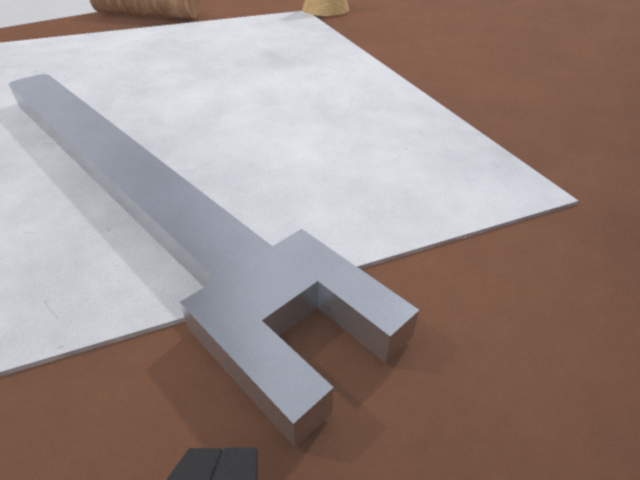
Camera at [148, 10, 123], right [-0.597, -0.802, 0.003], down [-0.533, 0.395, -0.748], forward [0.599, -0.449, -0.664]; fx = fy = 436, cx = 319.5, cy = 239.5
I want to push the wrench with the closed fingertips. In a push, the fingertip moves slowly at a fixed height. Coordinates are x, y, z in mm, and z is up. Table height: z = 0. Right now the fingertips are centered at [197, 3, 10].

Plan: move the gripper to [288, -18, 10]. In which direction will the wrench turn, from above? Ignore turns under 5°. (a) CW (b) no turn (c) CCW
b

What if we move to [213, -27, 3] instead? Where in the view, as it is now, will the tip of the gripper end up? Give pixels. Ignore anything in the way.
[289, 370]

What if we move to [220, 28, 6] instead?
[99, 457]
